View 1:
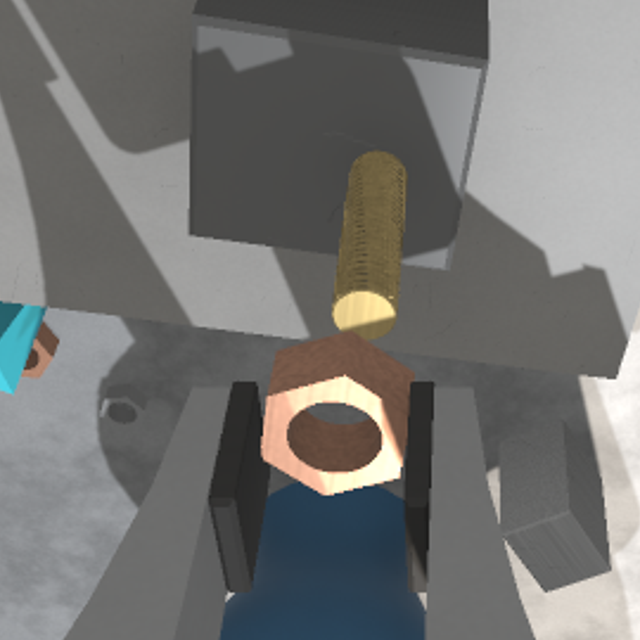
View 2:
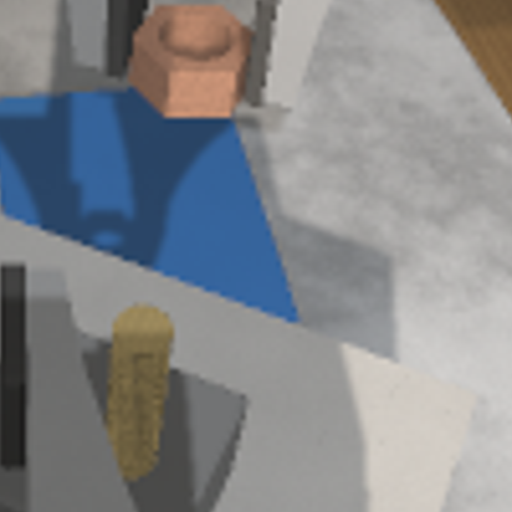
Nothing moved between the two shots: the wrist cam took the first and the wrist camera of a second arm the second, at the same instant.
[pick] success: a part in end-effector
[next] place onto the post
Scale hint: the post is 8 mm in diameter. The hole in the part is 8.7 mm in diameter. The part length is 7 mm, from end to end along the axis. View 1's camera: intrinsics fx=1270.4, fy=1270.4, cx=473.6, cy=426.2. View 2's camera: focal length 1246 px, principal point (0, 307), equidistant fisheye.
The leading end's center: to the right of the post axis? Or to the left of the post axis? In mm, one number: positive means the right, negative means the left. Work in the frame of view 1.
-1.6

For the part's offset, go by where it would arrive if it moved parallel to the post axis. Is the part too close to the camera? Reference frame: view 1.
Yes.

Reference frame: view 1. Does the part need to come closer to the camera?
No.

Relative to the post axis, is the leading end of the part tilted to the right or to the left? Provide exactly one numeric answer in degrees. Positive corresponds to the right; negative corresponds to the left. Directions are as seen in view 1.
0.5

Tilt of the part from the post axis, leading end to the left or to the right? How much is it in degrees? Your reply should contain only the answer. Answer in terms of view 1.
right, 0.5°
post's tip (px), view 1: (364, 316)
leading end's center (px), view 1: (341, 390)
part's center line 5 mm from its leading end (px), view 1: (336, 425)
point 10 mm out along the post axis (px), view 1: (358, 371)
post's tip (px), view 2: (143, 327)
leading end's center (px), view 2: (191, 83)
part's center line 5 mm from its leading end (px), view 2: (195, 49)
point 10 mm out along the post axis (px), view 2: (148, 276)
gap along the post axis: 29.2 mm
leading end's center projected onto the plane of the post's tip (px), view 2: (172, 248)
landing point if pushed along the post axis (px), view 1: (361, 215)
